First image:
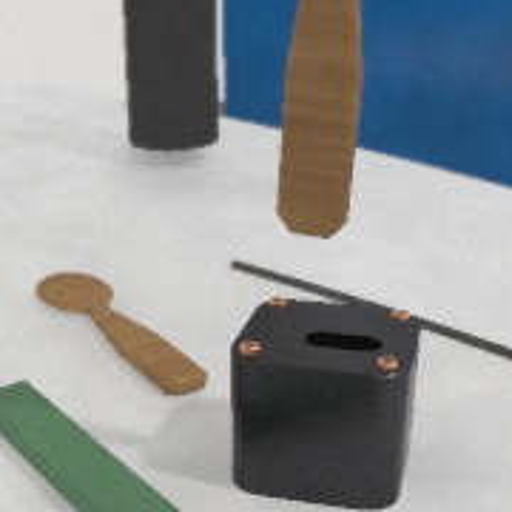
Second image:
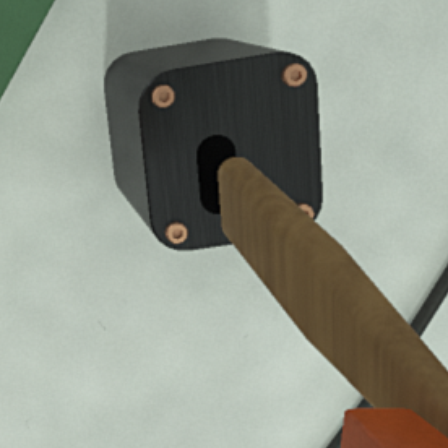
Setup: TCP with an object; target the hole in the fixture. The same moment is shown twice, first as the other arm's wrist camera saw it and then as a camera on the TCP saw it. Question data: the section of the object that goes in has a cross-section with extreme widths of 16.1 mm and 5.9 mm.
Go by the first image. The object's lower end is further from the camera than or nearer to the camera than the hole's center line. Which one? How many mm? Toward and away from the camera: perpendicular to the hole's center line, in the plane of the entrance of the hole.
Nearer, 6.9 mm

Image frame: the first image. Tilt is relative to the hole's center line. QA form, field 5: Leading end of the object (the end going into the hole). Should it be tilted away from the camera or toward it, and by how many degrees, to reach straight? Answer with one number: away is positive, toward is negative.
-3.4°

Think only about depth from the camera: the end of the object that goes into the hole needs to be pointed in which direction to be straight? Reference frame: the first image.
Toward the camera

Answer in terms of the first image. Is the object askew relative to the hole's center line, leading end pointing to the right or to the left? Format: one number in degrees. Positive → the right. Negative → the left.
-3.9
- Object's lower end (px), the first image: [310, 233]
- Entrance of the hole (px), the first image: [343, 341]
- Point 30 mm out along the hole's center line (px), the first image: [347, 222]
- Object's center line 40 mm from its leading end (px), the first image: [325, 56]
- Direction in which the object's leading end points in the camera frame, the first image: [-0.04, 0.84, 0.54]
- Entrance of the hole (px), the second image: [217, 175]
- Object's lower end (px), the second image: [229, 190]
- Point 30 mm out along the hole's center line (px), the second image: [278, 220]
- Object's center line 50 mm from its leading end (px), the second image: [381, 356]
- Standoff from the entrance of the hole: 29.4 mm
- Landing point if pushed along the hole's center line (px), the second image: [178, 151]
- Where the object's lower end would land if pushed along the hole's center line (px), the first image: [307, 352]

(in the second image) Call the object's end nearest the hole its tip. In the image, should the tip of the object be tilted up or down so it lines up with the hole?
down

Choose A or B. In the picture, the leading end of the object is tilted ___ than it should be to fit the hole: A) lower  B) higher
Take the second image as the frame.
B

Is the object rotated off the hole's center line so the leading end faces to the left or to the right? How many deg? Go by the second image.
Right, 1.9°

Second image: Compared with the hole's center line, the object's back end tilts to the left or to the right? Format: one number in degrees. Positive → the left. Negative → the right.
1.9
